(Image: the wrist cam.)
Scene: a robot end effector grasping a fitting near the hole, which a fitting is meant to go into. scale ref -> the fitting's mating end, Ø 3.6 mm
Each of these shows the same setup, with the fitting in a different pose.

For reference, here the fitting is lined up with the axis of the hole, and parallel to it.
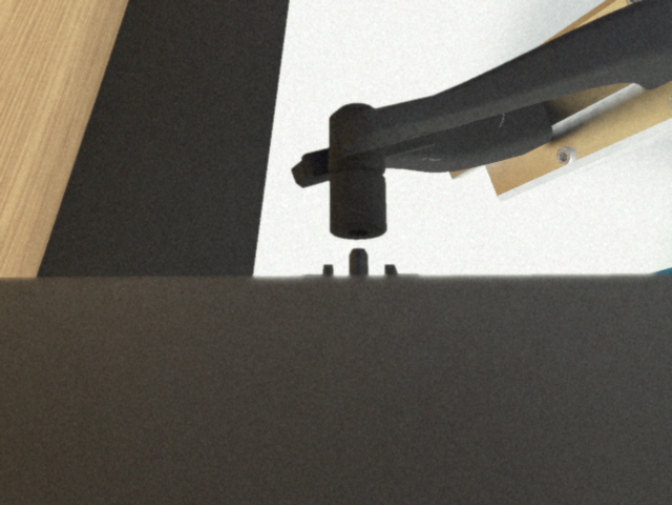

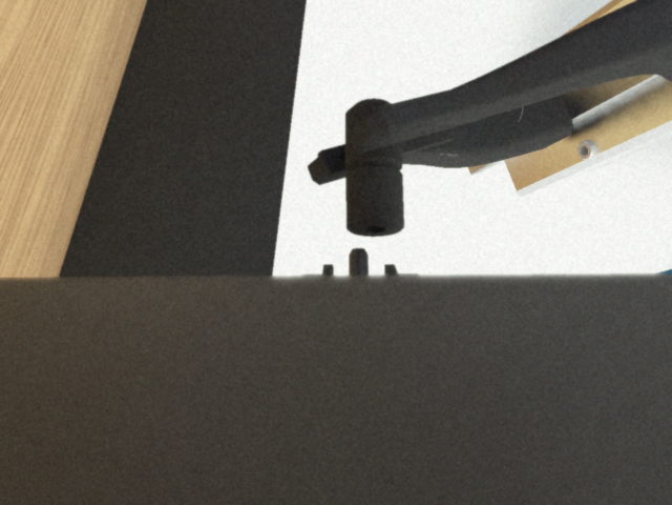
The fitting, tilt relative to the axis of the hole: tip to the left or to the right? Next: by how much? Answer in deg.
0°
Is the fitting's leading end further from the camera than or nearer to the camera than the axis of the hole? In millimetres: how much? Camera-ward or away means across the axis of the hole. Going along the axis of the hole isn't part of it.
0.9 mm further
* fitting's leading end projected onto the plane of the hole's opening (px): (358, 231)

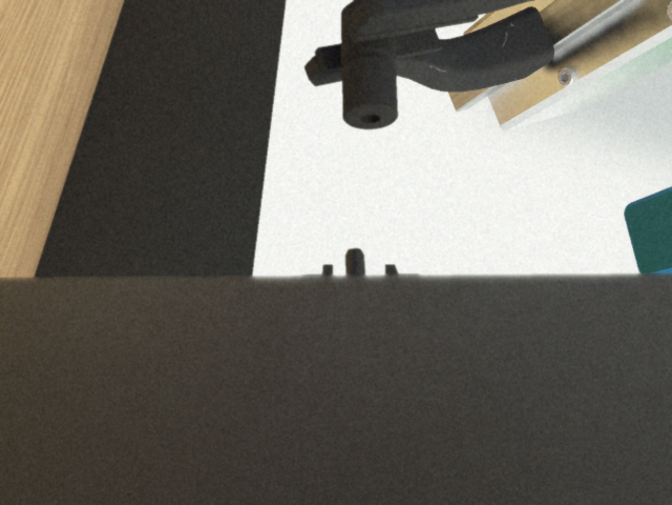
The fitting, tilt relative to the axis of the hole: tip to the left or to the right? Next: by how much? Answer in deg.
2° left
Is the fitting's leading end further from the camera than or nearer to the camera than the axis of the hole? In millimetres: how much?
0.2 mm nearer
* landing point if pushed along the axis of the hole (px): (351, 119)

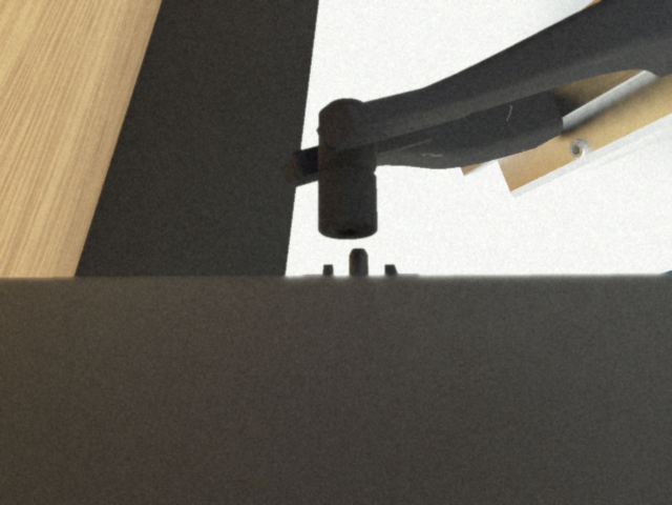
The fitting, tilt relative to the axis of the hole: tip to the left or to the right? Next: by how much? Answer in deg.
0°
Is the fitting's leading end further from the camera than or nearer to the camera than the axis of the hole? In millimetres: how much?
4.1 mm further
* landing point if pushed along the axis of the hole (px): (358, 238)

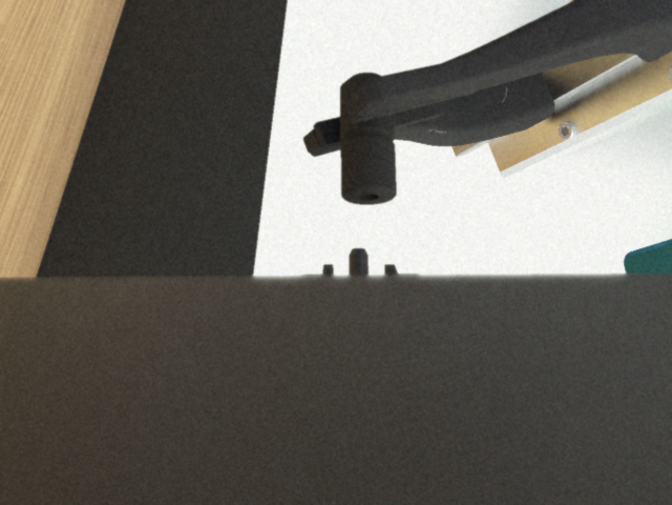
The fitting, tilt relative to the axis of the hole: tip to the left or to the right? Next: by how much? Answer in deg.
0°
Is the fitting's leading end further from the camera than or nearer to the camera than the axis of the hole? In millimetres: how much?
3.2 mm nearer
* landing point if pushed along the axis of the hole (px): (357, 191)

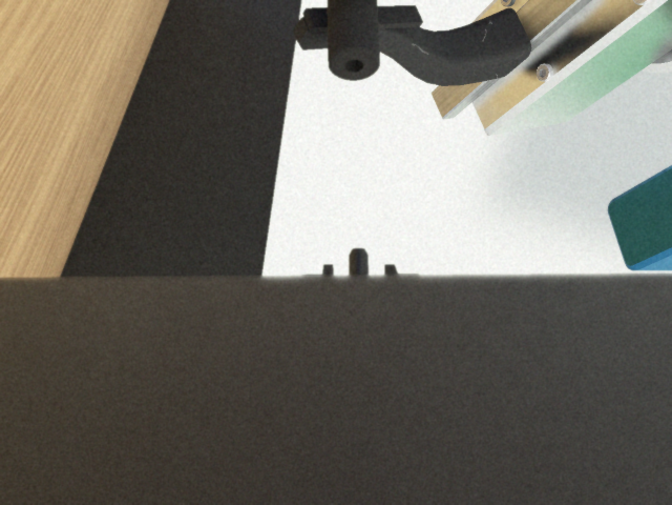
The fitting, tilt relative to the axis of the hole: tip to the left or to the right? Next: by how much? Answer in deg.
1° right
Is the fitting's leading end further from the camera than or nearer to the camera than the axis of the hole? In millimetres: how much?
1.1 mm further
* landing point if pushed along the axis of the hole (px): (353, 69)

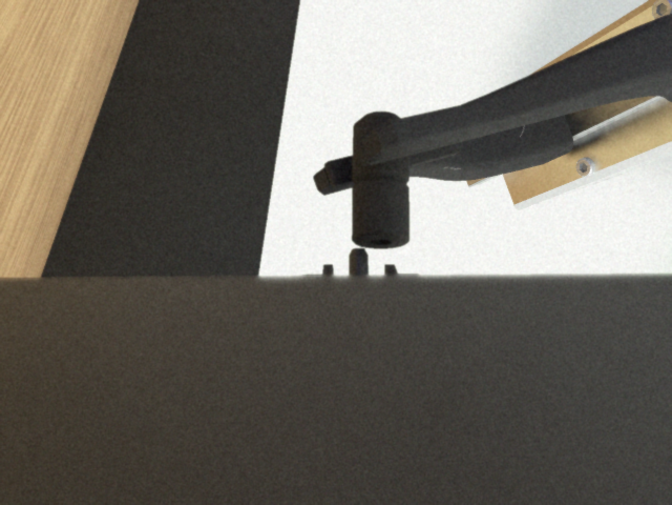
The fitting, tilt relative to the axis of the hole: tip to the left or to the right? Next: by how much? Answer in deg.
1° left
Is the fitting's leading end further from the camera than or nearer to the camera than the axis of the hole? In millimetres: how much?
0.3 mm further
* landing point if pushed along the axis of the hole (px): (358, 242)

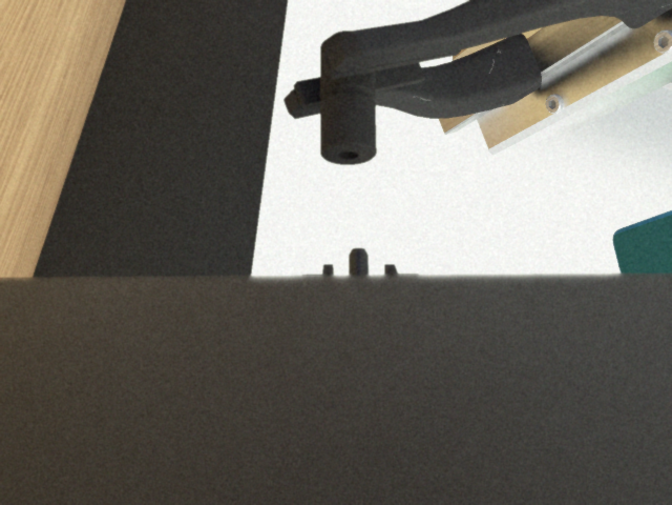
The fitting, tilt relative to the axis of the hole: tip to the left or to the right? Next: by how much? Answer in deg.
0°
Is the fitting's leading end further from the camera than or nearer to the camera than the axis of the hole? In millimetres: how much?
0.1 mm further
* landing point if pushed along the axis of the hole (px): (357, 155)
